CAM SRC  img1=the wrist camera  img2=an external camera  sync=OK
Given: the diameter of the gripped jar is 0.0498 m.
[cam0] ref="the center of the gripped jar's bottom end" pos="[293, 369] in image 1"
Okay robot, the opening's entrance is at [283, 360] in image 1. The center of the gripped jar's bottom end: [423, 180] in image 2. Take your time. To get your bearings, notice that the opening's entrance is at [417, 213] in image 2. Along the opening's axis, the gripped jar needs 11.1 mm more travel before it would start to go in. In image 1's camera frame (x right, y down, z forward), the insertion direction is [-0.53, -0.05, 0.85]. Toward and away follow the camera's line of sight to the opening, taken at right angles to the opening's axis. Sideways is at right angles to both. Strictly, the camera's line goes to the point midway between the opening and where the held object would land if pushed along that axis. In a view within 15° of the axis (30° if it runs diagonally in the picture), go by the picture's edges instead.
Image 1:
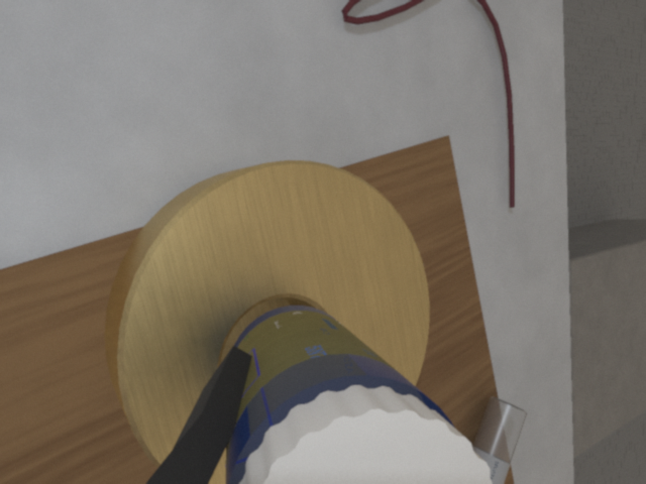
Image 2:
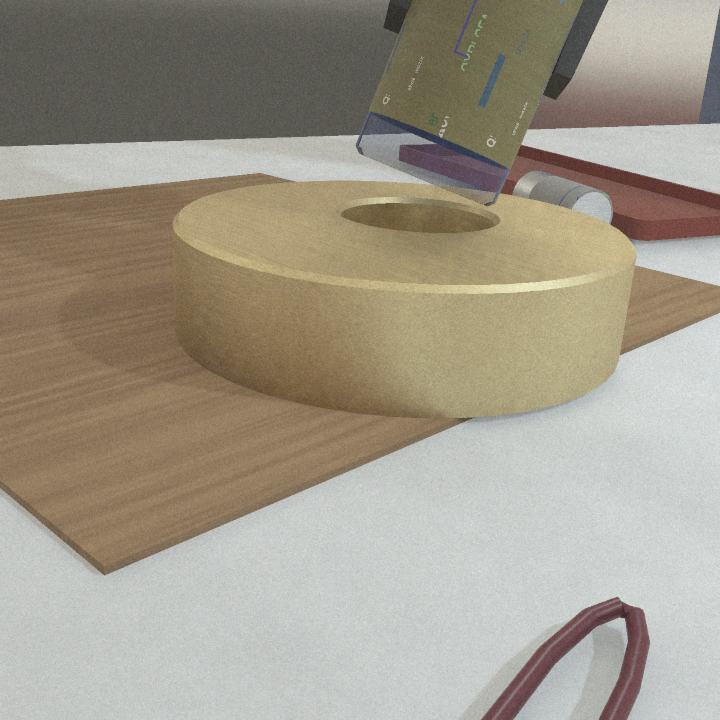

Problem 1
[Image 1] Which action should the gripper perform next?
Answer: Swing the gripped jar's rear end 10° up in the image and 18° away from the camera, pivoting on its leading end. Move the gripped jar 0.6 mm up in the image and 1.0 mm away from the camera. Then guide it straight in.
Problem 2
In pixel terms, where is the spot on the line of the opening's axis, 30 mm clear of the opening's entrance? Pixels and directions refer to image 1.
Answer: [322, 384]
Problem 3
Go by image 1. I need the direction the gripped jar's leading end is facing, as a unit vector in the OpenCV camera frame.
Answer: [-0.20, -0.02, 0.98]
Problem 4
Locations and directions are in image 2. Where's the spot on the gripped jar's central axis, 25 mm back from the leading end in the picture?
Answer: [453, 107]
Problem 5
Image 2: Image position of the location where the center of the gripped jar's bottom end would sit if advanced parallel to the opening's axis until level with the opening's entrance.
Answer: [420, 213]
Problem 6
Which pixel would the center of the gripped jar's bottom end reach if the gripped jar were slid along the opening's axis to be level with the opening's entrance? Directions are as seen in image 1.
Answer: [280, 361]
